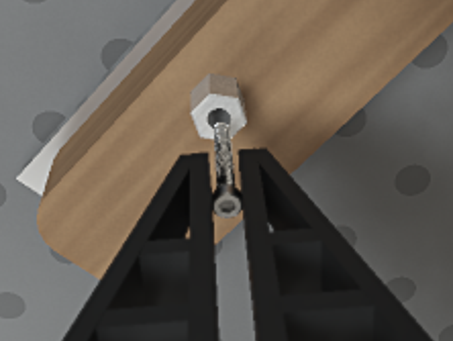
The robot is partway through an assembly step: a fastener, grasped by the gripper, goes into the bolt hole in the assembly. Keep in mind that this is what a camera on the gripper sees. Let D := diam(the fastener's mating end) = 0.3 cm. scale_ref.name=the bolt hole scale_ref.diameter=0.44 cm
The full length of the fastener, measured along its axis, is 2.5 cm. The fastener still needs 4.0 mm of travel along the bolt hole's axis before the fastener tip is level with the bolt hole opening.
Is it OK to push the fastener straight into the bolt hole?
Yes. It's lined up and straight, so guide it straight in.

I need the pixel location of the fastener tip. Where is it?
[221, 129]

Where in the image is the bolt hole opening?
[219, 119]

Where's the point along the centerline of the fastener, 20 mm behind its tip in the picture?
[226, 188]

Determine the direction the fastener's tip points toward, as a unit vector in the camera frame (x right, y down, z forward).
[-0.06, -0.47, 0.88]

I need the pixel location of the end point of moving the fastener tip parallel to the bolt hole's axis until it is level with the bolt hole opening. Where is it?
[220, 119]
